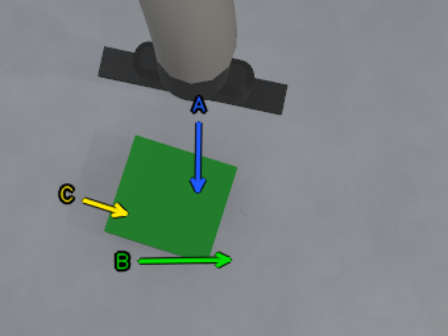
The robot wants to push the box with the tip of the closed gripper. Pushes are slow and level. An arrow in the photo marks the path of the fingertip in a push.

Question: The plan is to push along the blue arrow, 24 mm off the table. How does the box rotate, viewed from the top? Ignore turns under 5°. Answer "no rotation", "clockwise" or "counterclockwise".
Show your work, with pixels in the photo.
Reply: The push goes from [198, 123] to [197, 190].
In the photo, it goes mostly down.
The center of mass is at [171, 200].
The push's line passes right of the center of mass.
Pushing down, right of the center of mass, turns it clockwise.
Answer: clockwise
